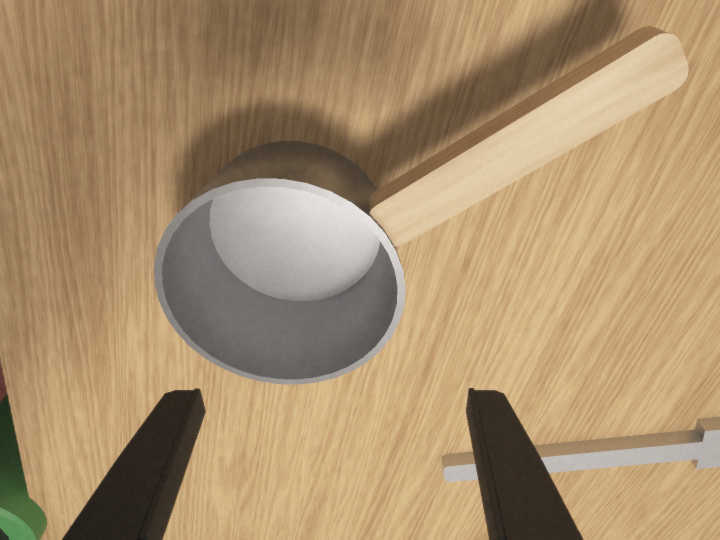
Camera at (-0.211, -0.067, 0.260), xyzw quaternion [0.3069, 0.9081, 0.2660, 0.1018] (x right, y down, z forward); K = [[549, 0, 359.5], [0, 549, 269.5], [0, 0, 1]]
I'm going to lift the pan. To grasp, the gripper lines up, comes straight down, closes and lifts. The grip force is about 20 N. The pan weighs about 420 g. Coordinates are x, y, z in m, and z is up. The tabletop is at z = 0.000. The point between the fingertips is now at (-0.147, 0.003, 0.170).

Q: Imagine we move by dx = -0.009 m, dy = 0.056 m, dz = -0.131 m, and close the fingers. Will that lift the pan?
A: Yes

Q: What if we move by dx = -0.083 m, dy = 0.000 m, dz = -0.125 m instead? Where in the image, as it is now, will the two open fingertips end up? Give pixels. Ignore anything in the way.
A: (446, 54) and (613, 51)

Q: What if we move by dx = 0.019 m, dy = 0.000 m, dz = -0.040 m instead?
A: (193, 328) and (393, 328)

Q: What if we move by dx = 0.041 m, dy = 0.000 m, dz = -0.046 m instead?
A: (154, 347) and (339, 346)

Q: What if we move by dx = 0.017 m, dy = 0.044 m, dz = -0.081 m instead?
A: (307, 329) and (460, 328)
